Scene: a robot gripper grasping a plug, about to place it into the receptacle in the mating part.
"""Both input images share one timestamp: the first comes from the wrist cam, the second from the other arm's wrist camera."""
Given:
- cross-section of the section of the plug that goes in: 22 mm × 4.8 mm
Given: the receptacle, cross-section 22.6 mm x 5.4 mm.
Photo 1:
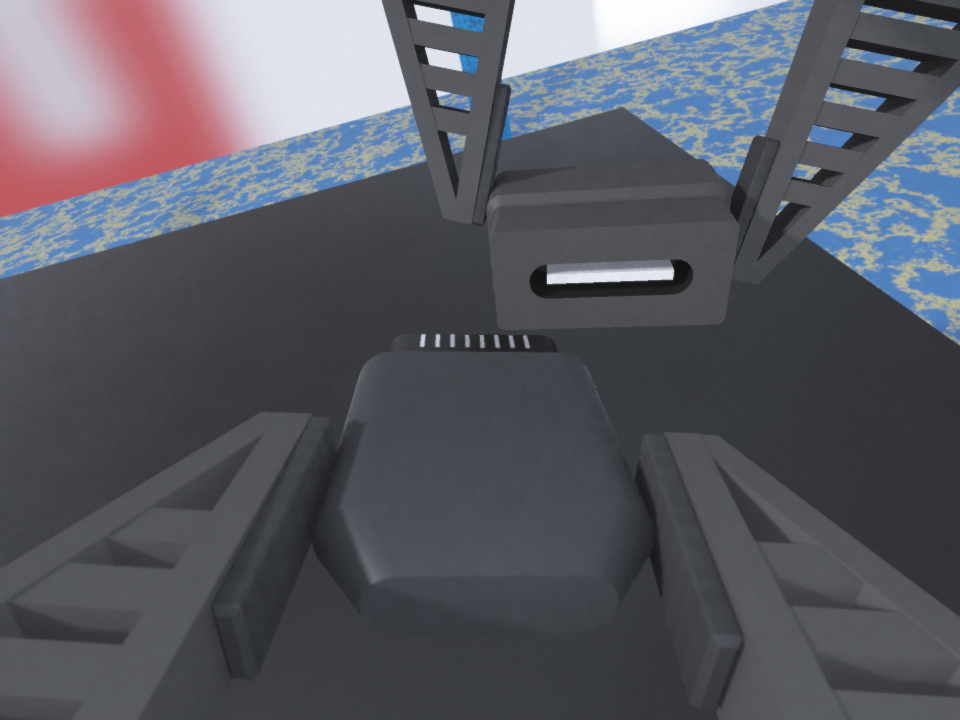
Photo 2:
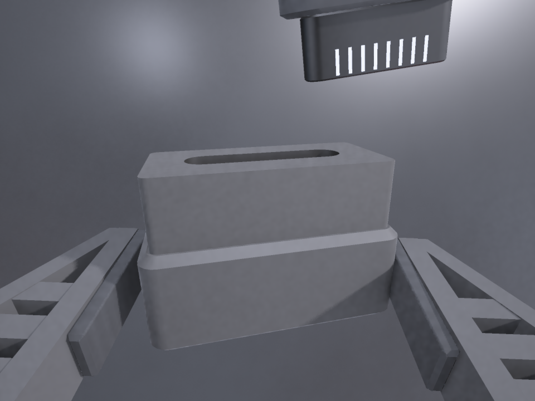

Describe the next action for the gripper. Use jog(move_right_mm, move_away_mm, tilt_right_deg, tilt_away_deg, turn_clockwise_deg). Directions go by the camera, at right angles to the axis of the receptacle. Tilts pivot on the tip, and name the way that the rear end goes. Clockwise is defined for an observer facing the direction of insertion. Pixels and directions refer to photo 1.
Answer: jog(18.2, -4.7, -8, 7, -7)
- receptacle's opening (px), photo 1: [609, 279]
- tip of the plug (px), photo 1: [473, 350]
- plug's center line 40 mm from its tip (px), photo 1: [489, 599]
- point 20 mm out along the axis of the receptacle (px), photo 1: [623, 360]
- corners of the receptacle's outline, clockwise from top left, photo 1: [529, 265], [694, 258], [689, 294], [531, 299]
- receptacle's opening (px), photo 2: [264, 156]
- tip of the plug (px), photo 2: [374, 70]
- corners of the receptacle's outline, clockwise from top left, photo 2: [185, 157], [329, 148], [344, 155], [184, 165]
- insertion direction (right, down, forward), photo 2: [0.01, 0.94, 0.33]
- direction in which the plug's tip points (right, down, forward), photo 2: [0.13, 0.88, 0.46]
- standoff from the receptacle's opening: 11.5 mm
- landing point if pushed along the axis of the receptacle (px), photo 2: [368, 145]
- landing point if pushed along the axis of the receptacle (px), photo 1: [482, 307]
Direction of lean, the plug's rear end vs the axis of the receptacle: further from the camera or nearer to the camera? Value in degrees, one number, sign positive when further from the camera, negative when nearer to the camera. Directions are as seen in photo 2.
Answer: -9
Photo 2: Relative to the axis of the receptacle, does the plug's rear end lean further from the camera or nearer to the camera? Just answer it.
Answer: nearer
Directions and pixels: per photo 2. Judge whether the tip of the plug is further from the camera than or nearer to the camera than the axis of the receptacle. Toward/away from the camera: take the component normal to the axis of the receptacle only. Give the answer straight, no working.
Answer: further
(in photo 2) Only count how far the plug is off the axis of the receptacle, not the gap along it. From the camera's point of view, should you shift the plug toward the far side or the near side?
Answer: The near side
